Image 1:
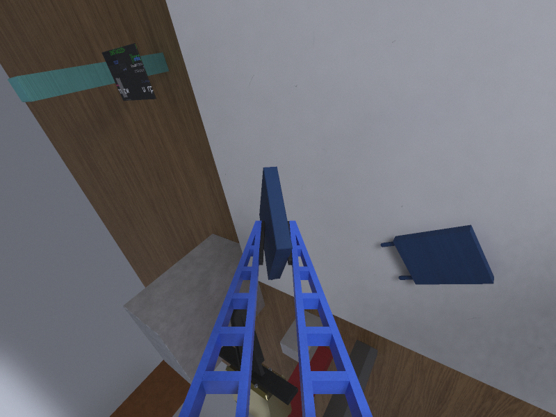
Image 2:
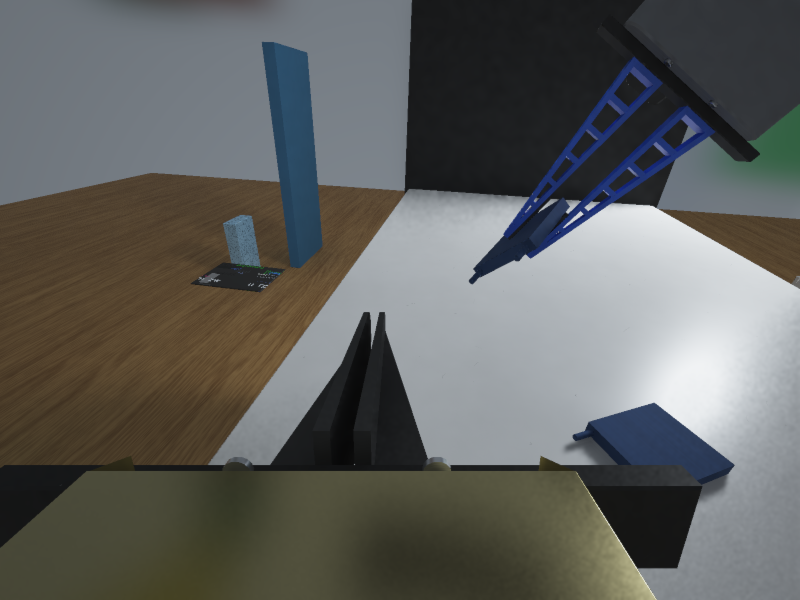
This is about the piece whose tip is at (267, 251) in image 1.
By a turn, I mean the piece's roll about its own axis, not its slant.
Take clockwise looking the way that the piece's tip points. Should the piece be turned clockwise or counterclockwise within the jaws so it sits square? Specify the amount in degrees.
clockwise, 9°
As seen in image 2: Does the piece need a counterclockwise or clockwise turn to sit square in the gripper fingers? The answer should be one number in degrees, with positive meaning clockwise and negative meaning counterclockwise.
-9
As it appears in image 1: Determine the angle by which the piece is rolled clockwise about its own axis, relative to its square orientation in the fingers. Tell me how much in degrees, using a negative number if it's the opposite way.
-9
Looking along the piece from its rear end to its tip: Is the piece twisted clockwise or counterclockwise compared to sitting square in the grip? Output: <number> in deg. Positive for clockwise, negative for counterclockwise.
-9
